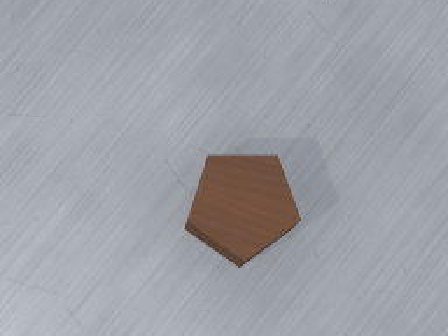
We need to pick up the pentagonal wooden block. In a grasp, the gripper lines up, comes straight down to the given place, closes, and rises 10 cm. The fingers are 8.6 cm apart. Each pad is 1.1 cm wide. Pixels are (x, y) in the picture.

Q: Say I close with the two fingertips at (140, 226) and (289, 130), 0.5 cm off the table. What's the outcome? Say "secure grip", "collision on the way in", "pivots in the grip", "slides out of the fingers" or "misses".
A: slides out of the fingers
